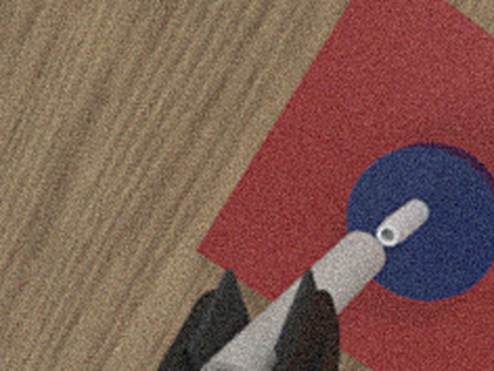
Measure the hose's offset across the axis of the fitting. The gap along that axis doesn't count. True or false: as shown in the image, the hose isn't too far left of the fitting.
False
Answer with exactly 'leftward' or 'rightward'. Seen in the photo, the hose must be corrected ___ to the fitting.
rightward
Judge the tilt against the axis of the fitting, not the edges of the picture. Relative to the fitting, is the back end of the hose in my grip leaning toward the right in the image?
No
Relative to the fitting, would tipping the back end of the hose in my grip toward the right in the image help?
Yes
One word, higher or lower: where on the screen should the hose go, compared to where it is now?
higher
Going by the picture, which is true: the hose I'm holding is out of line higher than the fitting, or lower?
lower
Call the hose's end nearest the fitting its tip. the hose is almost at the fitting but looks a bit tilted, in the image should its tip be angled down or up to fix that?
its tip should be angled down.
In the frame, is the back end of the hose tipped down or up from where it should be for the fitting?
down
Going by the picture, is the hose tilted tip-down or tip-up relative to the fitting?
tip-up
